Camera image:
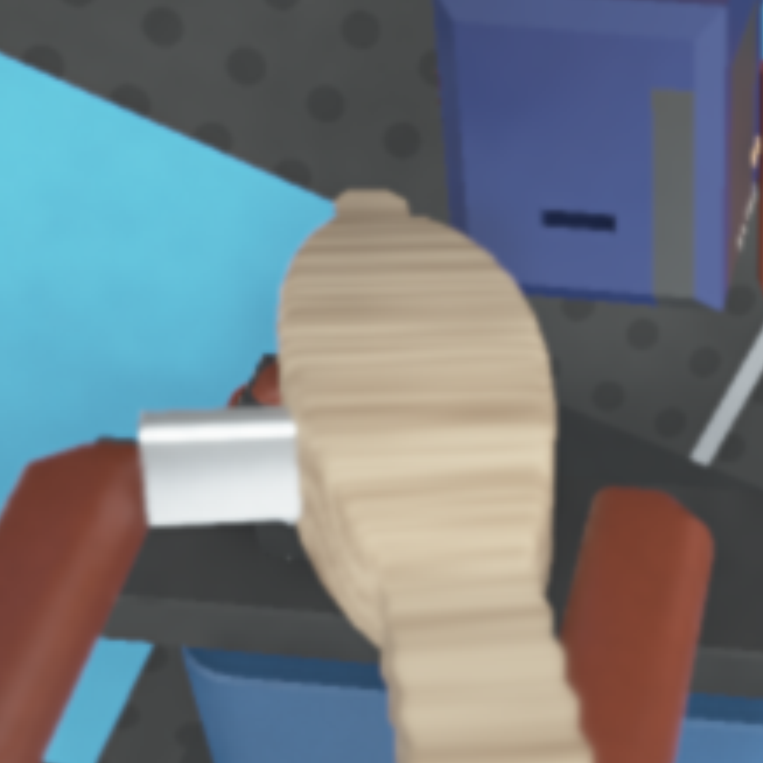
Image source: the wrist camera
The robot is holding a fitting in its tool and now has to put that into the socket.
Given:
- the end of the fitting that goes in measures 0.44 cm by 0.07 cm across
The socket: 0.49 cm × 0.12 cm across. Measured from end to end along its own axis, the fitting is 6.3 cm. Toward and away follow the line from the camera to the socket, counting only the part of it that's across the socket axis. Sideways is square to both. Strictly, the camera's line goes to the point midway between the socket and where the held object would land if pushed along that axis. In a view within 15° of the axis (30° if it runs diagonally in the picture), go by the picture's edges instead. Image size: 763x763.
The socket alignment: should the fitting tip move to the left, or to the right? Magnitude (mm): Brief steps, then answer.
Leading end at (367, 193), socket at (578, 220)
Gap along the axis ≈ 2.4 mm
Pushed straight in, it lands at (378, 178)
Its miss has a component of 194.5 px to the left
Scale that way ≈ 15.88 px/mm
Offset = 194.5 / 15.88 = 12.2 mm
=> Right, 12.2 mm
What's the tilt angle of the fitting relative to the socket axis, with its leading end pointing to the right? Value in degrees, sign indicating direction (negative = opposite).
-17
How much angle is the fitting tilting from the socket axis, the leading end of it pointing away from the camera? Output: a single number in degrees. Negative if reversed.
+12
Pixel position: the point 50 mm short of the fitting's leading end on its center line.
(464, 641)
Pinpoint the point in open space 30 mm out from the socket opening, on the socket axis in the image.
(467, 459)
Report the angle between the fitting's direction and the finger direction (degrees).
25 deg
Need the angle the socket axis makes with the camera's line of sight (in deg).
27 deg
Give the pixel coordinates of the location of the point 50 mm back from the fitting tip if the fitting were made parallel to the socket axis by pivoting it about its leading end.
(32, 671)
